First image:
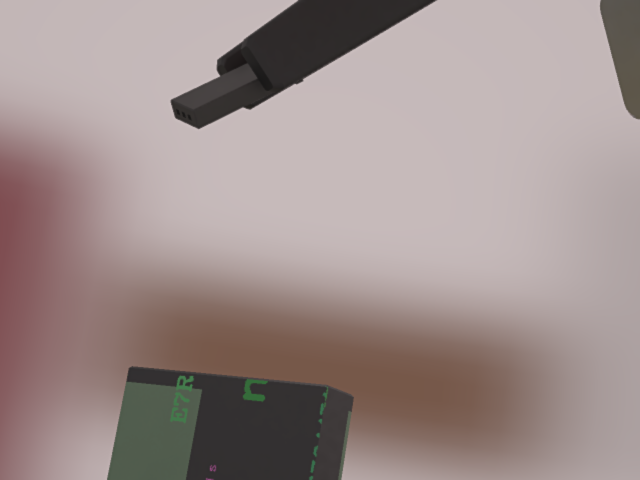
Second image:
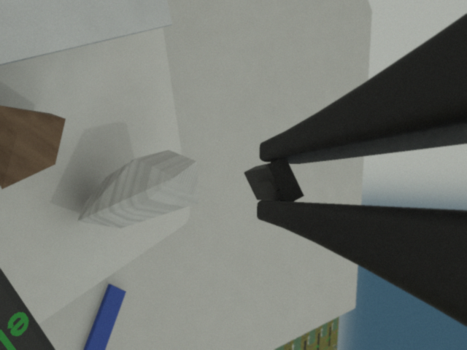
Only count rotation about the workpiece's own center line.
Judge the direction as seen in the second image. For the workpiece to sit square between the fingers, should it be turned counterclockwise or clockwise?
Clockwise
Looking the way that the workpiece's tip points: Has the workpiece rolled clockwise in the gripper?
No
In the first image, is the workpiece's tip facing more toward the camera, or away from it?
Toward
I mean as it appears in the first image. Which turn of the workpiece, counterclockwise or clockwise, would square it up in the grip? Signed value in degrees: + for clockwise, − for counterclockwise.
-29
